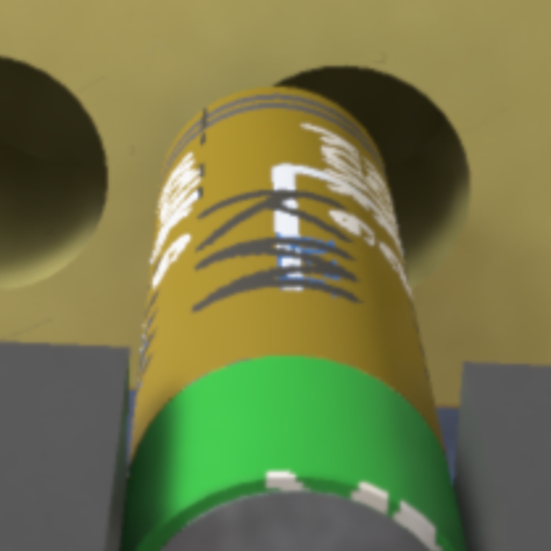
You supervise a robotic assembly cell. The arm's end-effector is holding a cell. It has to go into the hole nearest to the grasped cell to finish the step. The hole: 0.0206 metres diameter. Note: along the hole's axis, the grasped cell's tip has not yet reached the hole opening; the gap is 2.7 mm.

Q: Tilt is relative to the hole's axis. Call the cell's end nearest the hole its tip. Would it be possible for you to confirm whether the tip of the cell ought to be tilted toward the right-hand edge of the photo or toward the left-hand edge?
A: It ought to be tilted toward the right-hand edge.
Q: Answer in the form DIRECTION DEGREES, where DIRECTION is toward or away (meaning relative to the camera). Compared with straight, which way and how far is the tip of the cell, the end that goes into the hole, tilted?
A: toward 1.8
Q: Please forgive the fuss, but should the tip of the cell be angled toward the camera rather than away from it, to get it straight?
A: No
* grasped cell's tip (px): (272, 193)
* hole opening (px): (343, 187)
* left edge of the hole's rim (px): (218, 169)
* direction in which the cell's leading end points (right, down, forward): [0.07, -0.28, 0.96]
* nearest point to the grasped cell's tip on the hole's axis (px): (342, 197)
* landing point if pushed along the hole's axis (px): (274, 183)
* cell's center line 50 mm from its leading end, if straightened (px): (220, 459)
